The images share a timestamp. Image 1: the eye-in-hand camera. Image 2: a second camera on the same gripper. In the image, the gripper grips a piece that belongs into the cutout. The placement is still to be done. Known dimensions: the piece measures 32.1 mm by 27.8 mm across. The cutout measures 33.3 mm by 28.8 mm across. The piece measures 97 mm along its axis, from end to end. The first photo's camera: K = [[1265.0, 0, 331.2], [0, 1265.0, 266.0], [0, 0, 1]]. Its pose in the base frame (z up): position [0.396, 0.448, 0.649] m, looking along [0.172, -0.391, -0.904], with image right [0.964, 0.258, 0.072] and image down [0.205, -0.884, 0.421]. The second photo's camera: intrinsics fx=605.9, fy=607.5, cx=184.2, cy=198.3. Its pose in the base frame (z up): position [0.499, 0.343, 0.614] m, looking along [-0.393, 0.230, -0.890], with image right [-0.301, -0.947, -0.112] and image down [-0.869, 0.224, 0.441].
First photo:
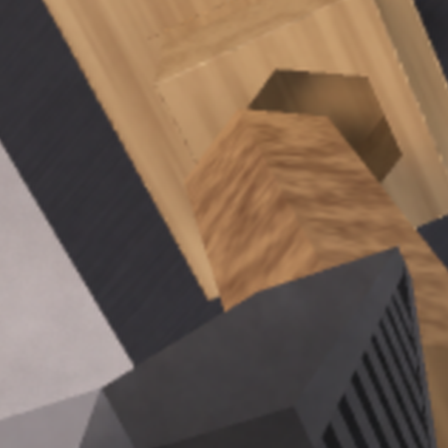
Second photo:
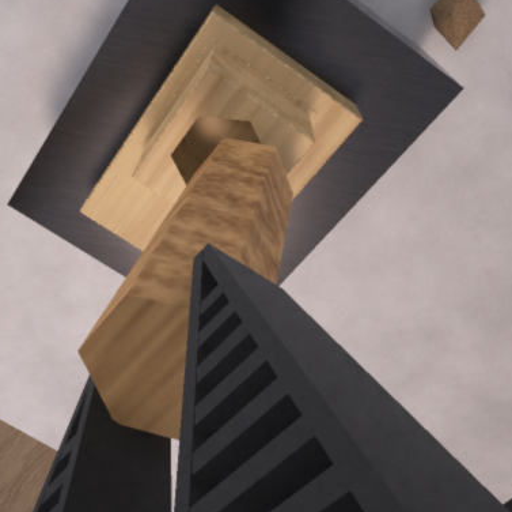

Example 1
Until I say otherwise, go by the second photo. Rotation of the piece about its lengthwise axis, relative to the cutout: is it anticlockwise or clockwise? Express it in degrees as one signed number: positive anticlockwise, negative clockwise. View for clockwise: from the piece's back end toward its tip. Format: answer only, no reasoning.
-3
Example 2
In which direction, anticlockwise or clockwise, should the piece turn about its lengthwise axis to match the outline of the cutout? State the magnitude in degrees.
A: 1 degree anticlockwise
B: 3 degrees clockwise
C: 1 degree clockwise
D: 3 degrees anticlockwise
D
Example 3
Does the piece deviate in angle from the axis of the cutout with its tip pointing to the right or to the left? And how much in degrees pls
Right, 7 degrees
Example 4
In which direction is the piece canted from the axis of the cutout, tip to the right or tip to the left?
Right
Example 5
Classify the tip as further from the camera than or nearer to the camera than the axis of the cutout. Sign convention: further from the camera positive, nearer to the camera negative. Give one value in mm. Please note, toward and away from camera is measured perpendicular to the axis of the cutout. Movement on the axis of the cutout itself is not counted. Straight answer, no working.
4
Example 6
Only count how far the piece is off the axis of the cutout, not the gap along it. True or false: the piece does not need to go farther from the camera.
True
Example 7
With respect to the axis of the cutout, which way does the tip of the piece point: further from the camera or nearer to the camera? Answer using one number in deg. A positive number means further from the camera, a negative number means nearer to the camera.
4
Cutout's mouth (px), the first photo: (313, 148)
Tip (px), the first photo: (272, 188)
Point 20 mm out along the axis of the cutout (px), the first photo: (320, 188)
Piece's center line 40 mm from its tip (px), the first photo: (315, 269)
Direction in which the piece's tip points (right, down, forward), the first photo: [-0.20, -0.36, 0.91]
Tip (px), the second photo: (243, 183)
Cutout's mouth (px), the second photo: (220, 160)
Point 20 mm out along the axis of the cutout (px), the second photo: (216, 186)
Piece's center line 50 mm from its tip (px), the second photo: (214, 252)
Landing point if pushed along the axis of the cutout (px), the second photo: (243, 173)
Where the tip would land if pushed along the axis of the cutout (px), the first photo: (271, 171)
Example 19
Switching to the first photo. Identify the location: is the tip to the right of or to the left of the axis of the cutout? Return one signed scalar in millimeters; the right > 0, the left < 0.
-8
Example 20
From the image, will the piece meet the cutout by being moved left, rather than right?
No
